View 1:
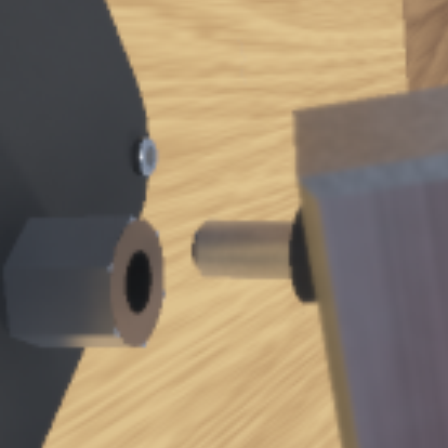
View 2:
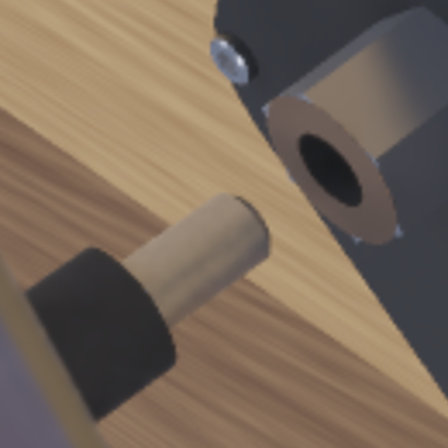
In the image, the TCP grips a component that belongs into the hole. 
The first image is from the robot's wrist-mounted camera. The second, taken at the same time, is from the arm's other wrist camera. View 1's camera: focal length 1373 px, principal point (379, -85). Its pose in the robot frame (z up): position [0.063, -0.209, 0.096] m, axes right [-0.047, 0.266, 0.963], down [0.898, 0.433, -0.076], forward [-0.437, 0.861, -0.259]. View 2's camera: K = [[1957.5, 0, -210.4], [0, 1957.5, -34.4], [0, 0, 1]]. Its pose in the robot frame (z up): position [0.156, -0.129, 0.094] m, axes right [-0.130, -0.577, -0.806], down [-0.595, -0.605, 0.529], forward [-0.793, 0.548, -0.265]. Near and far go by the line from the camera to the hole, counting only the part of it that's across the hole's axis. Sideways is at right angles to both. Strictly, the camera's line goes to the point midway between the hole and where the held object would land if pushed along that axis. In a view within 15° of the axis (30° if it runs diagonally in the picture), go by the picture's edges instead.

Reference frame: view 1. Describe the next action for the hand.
Shift the component 3.1 mm down in the image and 2.6 mm toward the camera. Then slide it straight in.
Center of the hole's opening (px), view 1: (138, 282)
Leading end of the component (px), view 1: (199, 248)
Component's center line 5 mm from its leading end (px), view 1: (247, 249)
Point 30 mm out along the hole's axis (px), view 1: (441, 279)
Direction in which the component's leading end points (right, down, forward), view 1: [-0.96, 0.04, 0.26]
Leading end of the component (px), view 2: (250, 219)
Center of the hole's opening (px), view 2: (330, 169)
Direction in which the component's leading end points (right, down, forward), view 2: [0.82, -0.50, 0.28]
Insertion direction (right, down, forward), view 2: [0.81, -0.53, 0.26]
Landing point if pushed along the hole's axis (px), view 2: (306, 178)
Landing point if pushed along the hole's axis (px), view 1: (150, 249)
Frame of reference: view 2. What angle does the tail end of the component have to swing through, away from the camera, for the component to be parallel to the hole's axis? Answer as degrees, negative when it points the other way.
1
